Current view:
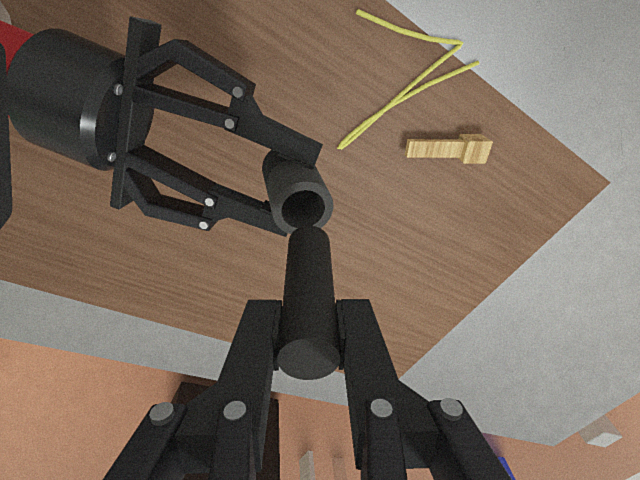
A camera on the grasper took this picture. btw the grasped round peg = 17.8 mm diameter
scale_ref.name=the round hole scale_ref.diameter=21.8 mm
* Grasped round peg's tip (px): x=309, y=243
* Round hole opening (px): x=303, y=209
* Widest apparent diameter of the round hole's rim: 44 px
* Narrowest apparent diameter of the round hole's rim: 37 px
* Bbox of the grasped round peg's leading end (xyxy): [288, 225, 329, 260]
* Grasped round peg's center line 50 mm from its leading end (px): x=308, y=331
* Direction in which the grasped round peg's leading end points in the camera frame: [-0.03, -0.53, 0.84]
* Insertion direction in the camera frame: [-0.23, -0.58, 0.78]
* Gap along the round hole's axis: 27.2 mm
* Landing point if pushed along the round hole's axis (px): x=297, y=210
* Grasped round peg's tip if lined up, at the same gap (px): x=315, y=242
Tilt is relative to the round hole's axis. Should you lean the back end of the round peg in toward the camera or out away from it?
away
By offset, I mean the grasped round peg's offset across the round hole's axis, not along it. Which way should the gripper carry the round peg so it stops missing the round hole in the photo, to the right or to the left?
It should carry it to the right.
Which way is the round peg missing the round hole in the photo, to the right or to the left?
It's missing it to the left.
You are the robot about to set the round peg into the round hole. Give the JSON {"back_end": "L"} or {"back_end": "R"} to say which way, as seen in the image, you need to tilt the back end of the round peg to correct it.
{"back_end": "R"}
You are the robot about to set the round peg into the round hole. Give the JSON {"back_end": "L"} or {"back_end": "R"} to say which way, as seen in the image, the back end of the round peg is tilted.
{"back_end": "L"}
